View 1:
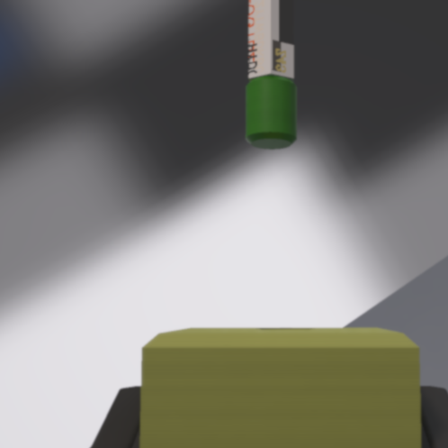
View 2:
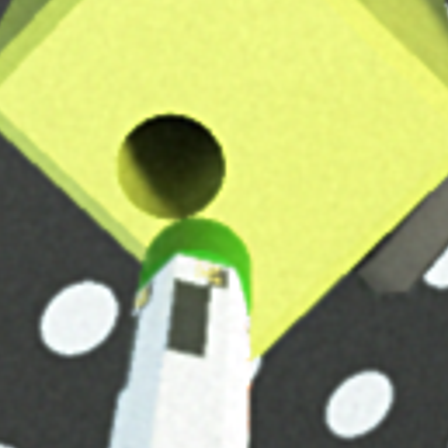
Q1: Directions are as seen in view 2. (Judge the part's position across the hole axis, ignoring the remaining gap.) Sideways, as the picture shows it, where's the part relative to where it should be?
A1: Too far right
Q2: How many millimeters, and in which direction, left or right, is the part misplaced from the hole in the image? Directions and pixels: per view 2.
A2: 4 mm, right
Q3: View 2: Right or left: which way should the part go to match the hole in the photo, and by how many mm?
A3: Left, 4 mm
